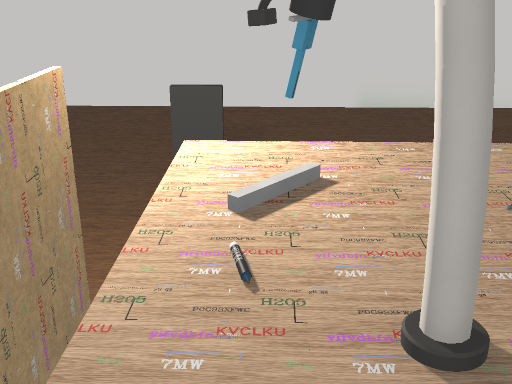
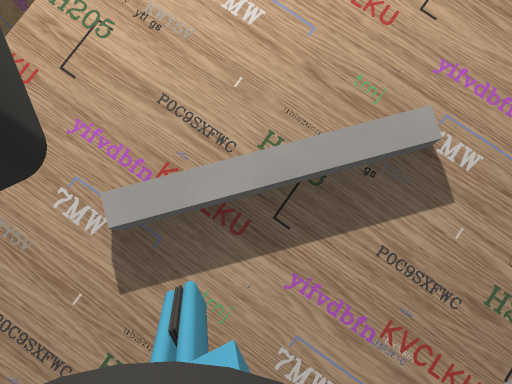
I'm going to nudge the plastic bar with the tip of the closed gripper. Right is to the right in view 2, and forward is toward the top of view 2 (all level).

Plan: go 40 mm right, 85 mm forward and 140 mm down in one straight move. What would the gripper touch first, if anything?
Nothing
